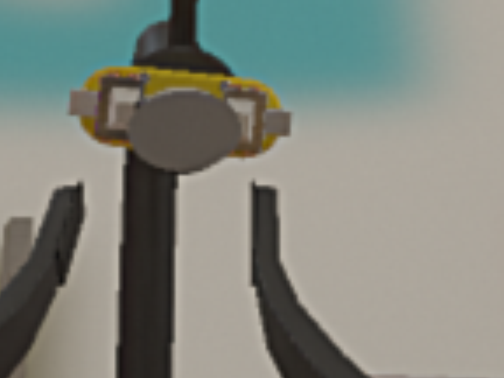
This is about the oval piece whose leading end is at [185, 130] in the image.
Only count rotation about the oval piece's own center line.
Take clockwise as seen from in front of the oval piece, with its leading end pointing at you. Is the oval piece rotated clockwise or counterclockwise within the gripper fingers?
Counterclockwise

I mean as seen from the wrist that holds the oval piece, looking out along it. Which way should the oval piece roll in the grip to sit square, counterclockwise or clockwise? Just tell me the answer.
Counterclockwise

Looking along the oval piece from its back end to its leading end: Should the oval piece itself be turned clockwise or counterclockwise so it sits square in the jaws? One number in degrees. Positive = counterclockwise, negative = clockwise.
6

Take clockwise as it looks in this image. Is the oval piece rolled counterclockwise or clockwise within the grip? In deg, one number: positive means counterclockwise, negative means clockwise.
6
